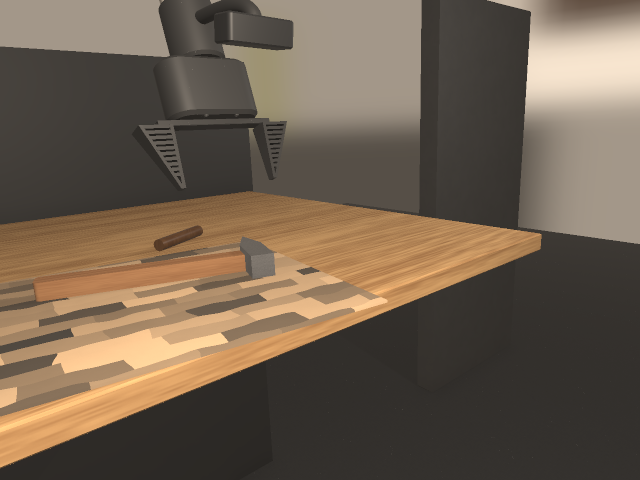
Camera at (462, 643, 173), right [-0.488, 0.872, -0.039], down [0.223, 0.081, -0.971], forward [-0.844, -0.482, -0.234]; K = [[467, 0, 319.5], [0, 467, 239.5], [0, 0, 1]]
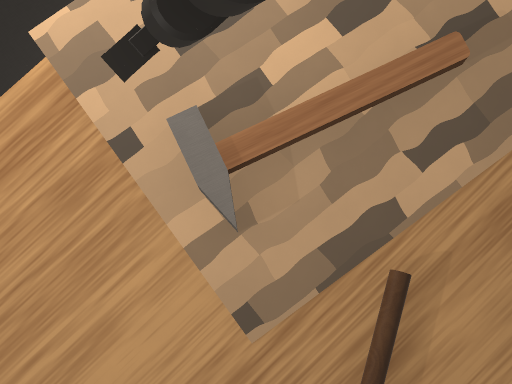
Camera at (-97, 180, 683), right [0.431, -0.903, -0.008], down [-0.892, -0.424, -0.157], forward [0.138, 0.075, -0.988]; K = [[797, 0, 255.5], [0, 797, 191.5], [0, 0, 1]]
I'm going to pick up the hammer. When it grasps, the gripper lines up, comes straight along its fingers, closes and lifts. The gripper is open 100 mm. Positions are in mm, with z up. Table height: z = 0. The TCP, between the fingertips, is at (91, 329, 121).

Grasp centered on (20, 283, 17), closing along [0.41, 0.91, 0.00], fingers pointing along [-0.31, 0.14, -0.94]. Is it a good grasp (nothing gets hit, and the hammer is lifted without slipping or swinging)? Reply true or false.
true
